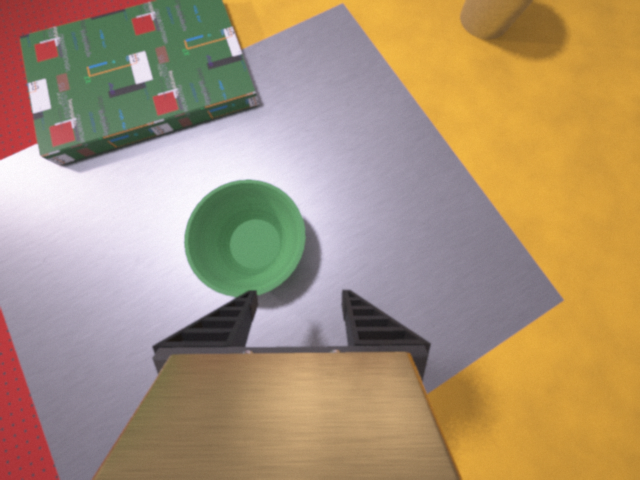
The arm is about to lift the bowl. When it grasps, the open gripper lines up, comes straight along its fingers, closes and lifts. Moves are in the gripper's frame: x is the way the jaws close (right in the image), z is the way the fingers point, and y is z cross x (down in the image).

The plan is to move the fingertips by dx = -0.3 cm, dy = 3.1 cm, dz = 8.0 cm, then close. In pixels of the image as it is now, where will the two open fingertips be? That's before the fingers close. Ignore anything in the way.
(275, 271) and (328, 271)

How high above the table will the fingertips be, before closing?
1.3 cm

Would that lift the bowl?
No

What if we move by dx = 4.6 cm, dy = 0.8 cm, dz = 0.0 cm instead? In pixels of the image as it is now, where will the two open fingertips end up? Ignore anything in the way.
(336, 307) and (417, 307)

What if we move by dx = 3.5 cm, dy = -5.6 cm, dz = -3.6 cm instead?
(318, 231) and (449, 231)
